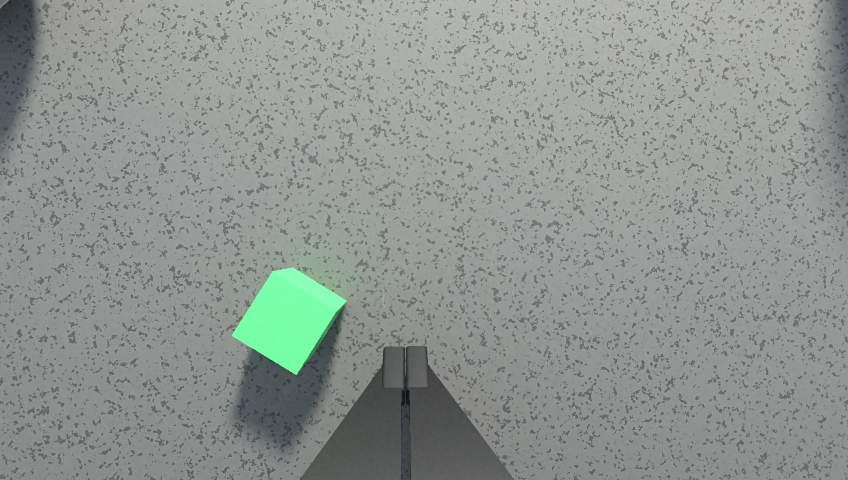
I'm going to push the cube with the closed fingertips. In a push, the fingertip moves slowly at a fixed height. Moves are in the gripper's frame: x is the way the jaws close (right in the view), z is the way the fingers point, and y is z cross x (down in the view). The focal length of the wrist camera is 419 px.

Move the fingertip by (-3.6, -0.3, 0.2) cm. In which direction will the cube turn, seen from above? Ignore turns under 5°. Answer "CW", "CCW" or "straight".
CW
